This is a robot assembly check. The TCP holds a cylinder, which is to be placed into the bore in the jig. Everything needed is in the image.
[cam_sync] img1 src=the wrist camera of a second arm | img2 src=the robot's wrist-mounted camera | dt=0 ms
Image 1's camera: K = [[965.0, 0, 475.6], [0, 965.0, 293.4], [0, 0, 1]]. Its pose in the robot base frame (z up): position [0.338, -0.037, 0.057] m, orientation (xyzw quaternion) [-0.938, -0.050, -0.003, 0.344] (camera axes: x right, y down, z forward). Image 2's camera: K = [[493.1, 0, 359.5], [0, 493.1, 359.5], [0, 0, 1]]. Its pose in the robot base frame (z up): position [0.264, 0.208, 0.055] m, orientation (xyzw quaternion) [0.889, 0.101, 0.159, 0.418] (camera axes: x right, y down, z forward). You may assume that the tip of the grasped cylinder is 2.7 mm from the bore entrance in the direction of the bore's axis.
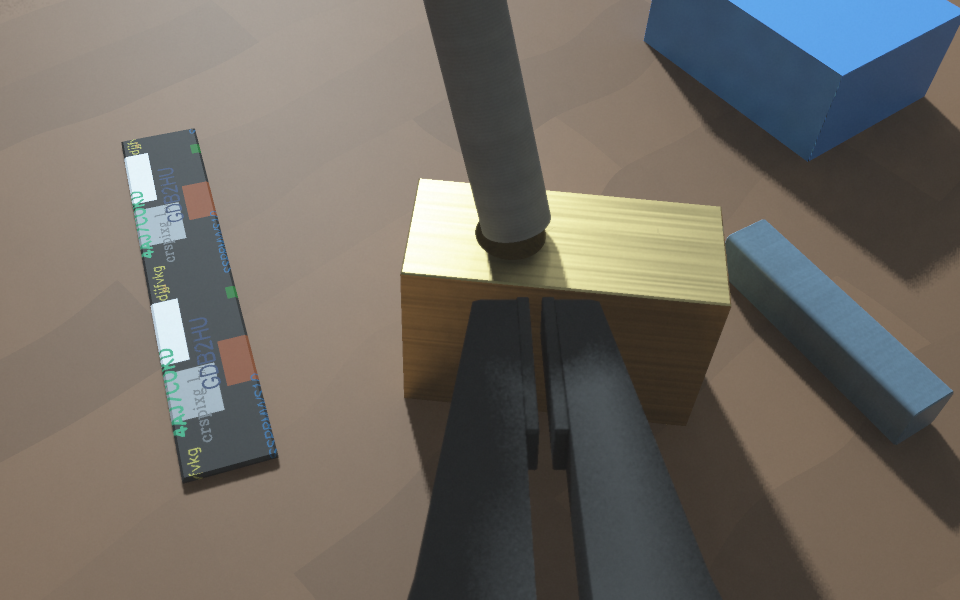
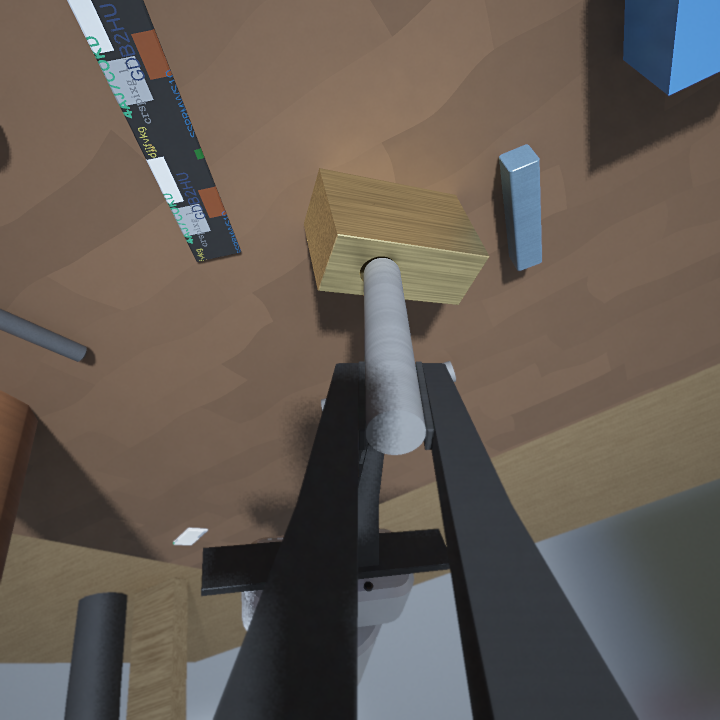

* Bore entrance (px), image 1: [510, 233]
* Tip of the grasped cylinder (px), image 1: [516, 223]
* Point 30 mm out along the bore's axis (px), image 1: [522, 116]
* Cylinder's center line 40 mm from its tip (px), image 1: [472, 31]
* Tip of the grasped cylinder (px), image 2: [382, 275]
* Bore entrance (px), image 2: [377, 271]
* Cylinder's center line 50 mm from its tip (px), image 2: [388, 346]
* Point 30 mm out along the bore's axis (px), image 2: [396, 328]
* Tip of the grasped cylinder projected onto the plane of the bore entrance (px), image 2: [380, 270]
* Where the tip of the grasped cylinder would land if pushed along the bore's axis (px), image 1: [515, 232]
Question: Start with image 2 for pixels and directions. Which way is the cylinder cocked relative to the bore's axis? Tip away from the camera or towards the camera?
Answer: Away
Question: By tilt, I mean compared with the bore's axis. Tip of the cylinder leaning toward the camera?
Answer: No
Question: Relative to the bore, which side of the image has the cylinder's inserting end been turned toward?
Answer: Right
